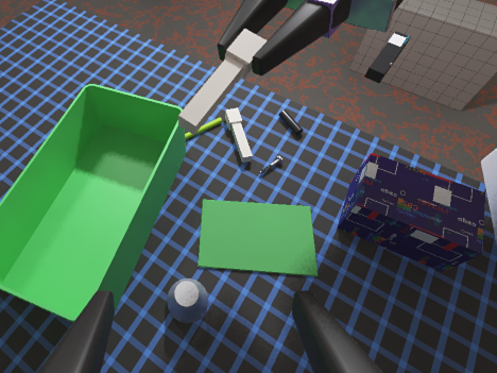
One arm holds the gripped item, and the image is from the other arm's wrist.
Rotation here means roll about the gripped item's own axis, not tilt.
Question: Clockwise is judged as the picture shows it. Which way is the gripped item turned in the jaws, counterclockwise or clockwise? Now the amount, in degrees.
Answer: 20° clockwise
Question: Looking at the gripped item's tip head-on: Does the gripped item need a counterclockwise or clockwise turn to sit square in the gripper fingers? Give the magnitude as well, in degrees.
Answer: 20° counterclockwise
